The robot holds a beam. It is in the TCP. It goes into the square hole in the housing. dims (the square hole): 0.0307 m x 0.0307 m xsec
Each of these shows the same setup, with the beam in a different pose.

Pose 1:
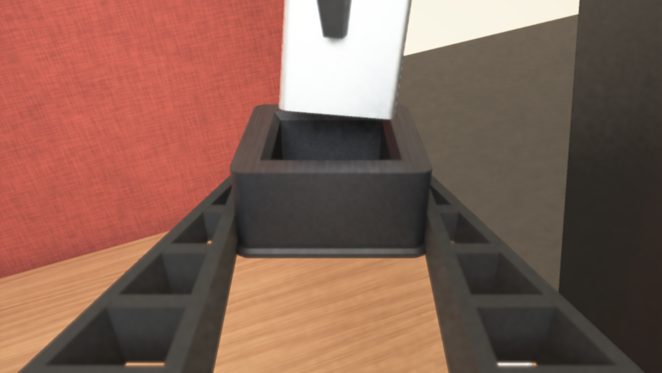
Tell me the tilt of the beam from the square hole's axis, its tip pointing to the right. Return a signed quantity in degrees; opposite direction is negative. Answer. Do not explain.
-5

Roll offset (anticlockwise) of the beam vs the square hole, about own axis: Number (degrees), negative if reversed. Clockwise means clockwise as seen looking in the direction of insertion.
1
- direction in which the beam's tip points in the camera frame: [-0.09, 0.91, 0.41]

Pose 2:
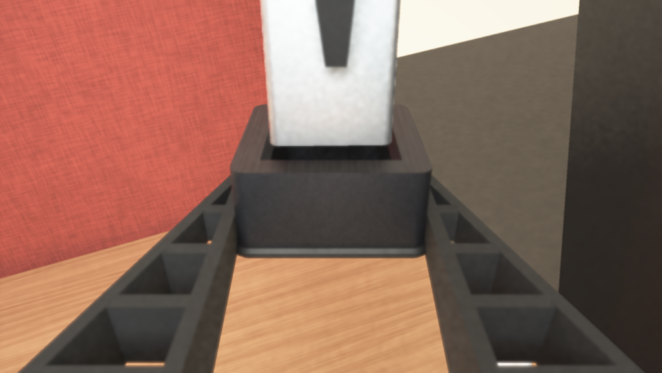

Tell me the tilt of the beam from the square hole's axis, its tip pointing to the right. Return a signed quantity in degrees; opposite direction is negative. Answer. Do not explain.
0

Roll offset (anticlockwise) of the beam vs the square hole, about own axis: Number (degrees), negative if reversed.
1
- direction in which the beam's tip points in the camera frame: [0.00, 0.85, 0.52]

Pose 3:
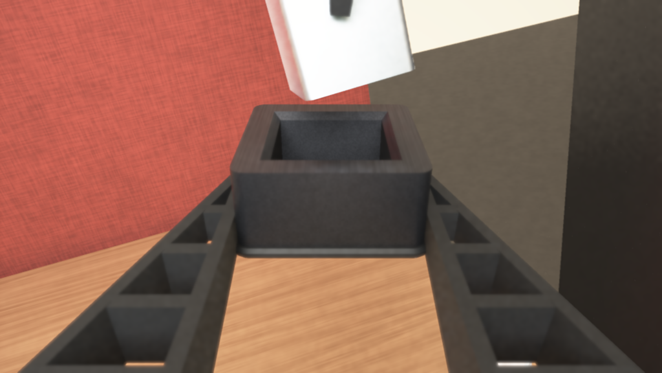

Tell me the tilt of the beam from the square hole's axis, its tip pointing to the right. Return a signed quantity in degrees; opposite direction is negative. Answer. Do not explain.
14

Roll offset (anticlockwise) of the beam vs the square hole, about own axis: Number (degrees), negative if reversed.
14
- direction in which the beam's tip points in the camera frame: [0.24, 0.91, 0.34]

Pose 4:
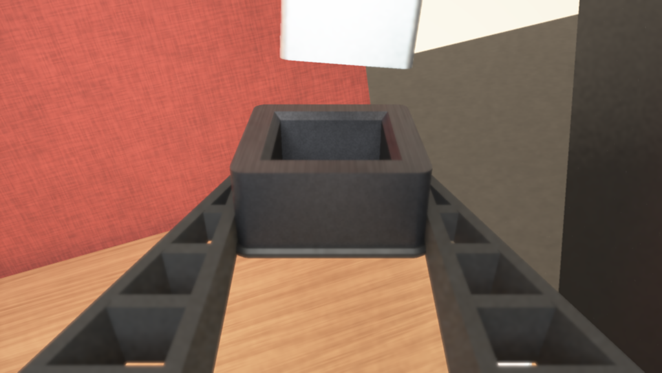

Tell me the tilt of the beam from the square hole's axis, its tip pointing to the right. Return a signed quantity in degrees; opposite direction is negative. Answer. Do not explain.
-4

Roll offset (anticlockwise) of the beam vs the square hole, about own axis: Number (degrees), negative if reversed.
0
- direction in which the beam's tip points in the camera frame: [-0.08, 0.87, 0.48]

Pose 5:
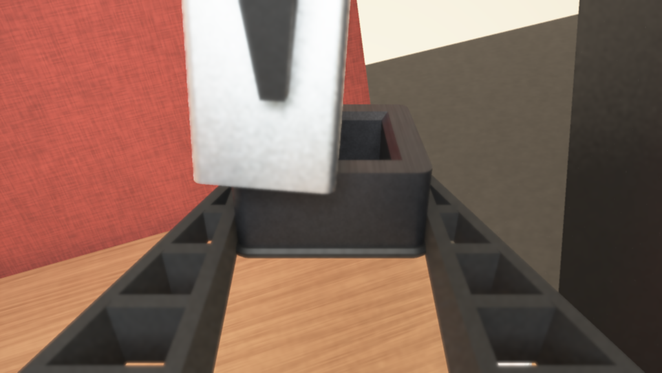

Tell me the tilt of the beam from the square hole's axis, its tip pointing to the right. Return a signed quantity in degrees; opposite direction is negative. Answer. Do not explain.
-4

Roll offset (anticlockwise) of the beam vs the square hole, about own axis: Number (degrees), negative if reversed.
-3
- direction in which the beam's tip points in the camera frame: [-0.06, 0.89, 0.44]

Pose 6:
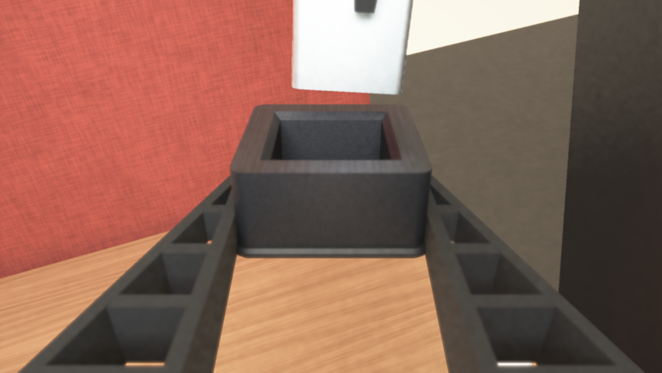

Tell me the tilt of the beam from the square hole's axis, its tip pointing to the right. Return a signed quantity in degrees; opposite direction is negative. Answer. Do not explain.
-3

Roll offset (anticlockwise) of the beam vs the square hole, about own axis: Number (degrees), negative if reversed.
0
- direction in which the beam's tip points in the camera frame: [-0.06, 0.88, 0.47]

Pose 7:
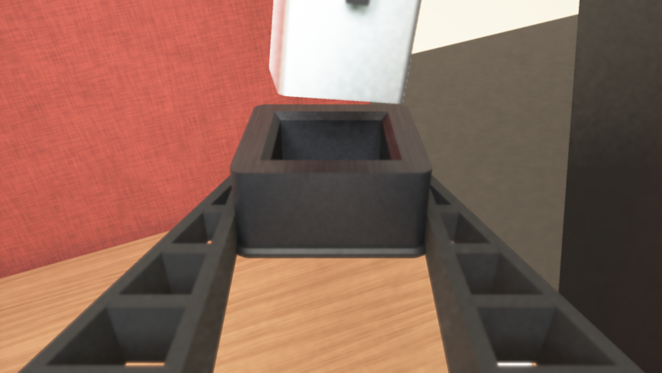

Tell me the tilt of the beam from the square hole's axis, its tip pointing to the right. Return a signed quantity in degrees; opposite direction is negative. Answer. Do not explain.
-7

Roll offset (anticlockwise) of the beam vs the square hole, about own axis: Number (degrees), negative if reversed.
10
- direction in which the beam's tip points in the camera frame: [-0.12, 0.90, 0.41]

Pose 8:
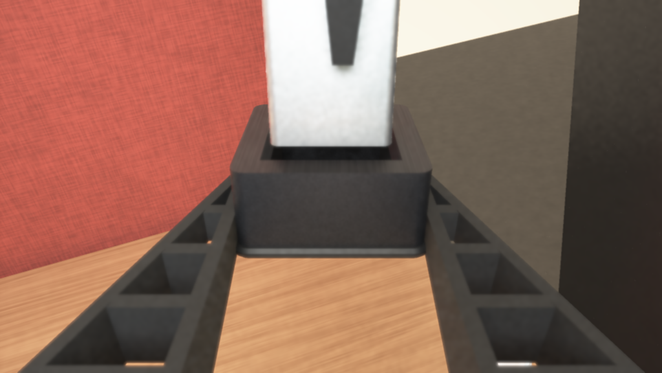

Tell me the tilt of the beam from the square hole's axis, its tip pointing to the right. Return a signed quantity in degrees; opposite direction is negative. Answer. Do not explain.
0

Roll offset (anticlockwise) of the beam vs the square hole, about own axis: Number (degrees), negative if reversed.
0
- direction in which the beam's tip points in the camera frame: [0.00, 0.88, 0.48]
